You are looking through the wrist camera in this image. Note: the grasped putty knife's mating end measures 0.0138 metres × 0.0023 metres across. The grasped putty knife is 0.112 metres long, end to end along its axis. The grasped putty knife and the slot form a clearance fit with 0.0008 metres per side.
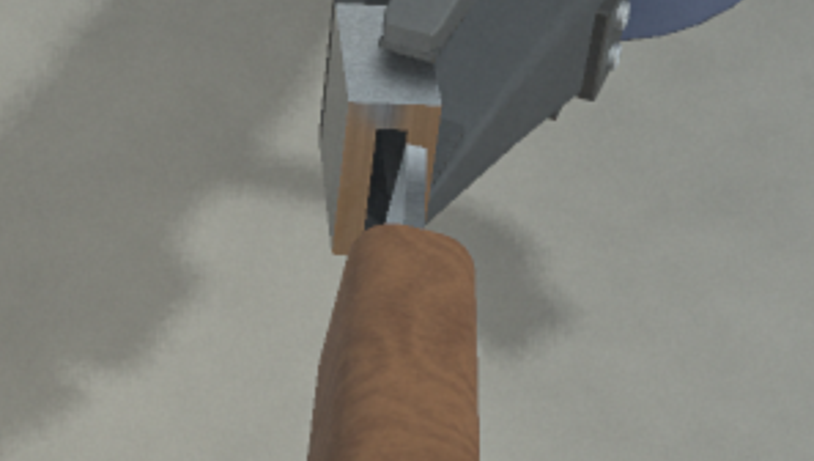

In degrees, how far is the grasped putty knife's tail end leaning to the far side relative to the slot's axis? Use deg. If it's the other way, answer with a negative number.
-13
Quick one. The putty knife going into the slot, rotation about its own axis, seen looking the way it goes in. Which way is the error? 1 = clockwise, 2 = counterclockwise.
1
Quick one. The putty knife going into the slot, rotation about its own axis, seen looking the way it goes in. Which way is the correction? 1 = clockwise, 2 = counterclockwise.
2
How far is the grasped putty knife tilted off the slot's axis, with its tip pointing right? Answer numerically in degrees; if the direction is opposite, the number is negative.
+5
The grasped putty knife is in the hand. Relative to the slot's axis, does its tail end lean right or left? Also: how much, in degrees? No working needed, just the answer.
5 degrees left
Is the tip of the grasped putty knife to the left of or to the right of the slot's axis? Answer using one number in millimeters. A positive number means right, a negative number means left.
+2.3
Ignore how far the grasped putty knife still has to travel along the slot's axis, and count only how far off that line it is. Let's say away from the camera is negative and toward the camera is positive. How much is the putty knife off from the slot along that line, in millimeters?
+5.4 mm
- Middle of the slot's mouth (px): (385, 181)
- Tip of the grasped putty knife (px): (403, 172)
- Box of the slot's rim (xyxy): [363, 128, 408, 232]
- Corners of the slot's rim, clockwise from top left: (376, 128), (408, 129), (394, 232), (363, 231)
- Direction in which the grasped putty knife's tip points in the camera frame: [0.04, -0.41, 0.91]
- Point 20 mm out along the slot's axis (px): (401, 283)
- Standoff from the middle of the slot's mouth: 6.1 mm
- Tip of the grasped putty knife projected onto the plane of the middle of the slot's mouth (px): (398, 143)
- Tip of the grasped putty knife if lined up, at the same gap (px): (390, 211)
